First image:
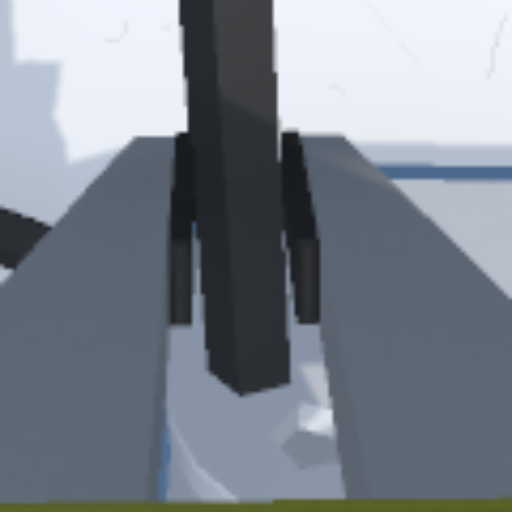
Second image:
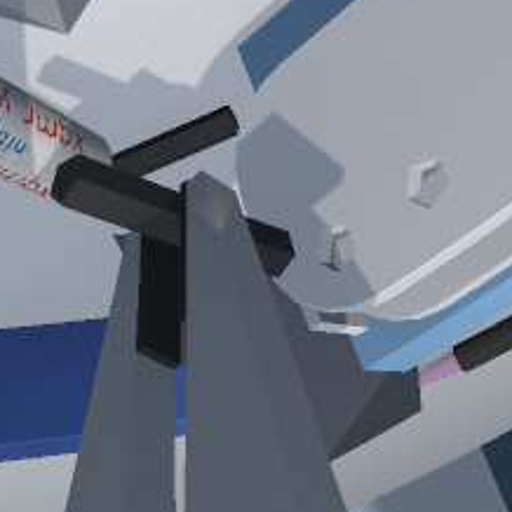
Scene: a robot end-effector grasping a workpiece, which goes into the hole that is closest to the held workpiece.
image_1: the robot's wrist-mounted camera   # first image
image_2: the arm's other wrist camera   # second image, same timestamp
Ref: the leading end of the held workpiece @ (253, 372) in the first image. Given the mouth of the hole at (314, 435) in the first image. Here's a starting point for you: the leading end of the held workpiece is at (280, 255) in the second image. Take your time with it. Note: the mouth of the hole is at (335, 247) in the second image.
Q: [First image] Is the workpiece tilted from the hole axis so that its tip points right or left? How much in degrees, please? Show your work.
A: Tip at (253, 372)
30 mm back along its center line: (236, 103)
If it were straight, that would be at (260, 134)
The difference has a component of 26.2 px left
At about 11.32 px/mm, that's 26.2 / 11.32 = 2.3 mm
Its back end leans asin(2.3 / 30) = 4° that way, so its tip points right
Final answer: Right, 4°
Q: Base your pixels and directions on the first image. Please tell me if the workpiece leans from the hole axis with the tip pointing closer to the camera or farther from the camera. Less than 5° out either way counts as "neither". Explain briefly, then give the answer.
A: If it were straight, the workpiece would be seen about 43° from end-on
It's seen about 53° from end-on
Its back end leans 53 - 43 = 10° farther from the camera, so its tip points closer to the camera
Final answer: Closer
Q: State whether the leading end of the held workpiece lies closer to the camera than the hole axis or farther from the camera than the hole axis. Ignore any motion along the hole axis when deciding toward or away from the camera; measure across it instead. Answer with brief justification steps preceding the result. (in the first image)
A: The first image: tip at (253, 372), hole at (314, 435)
The second image: tip at (280, 255), hole at (335, 247)
Let g be the gap along the axis, d the offset away from the first image's camera, and s the offset to the right in the first image
s ≈ -6.4 mm
In the first image it looks 5.6 mm out along the axis: 0.65 g + 0.76 d + 0.02 s = 5.6
In the second image it looks 3.5 mm across the axis (down is positive): -0.77 d - 0.64 s = 3.5
Solving: g = 7.9 mm, d = 0.8 mm
Final answer: Farther
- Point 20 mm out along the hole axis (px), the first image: (324, 292)
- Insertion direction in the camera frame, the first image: [0.00, 0.79, 0.62]
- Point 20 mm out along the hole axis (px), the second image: (263, 231)
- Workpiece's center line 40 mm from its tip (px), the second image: (90, 188)
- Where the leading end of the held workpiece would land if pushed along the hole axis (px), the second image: (307, 260)
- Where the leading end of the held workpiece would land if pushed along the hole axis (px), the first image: (251, 425)
